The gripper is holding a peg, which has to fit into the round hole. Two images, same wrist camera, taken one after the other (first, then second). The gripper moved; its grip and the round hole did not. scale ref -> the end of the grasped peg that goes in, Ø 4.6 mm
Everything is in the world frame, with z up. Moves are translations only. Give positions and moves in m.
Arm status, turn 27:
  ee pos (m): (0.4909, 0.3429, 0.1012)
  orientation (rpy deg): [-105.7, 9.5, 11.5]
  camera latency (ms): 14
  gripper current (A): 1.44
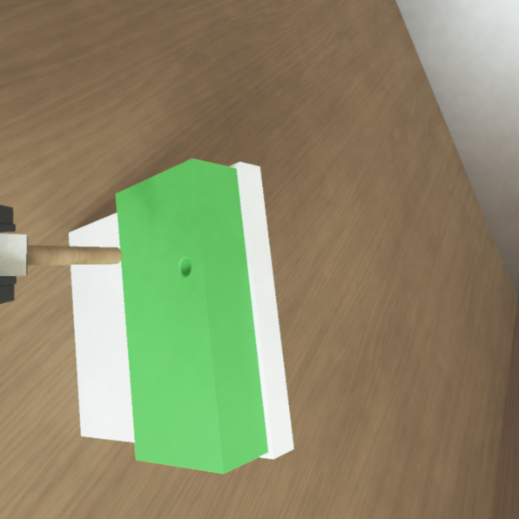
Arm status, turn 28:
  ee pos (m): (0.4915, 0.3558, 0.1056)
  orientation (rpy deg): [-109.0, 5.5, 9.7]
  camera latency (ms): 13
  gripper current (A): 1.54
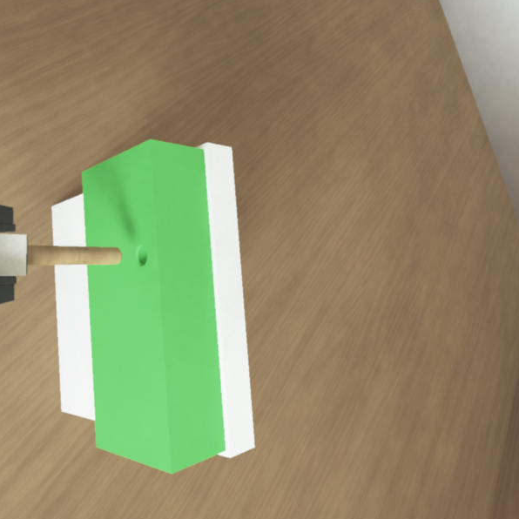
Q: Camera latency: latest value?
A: 13 ms
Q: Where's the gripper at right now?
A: (0.4915, 0.3558, 0.1056)
